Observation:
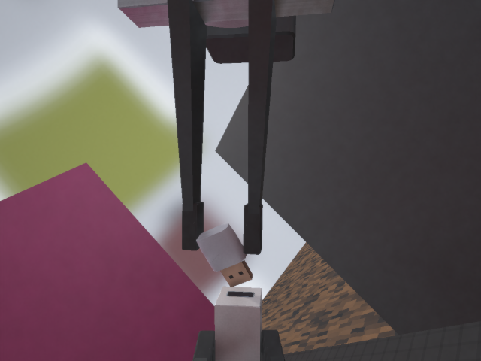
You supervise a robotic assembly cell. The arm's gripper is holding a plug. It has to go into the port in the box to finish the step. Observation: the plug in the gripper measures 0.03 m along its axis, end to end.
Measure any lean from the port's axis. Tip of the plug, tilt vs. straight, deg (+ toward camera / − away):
-13.9°
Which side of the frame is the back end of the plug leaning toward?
Left
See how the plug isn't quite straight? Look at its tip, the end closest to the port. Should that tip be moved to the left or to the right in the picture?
Left
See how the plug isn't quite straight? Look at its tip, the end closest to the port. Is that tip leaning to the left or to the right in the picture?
Right
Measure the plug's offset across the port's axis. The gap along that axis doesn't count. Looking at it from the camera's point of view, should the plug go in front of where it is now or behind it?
front
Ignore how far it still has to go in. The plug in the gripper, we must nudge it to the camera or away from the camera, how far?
To the camera, 5 mm.
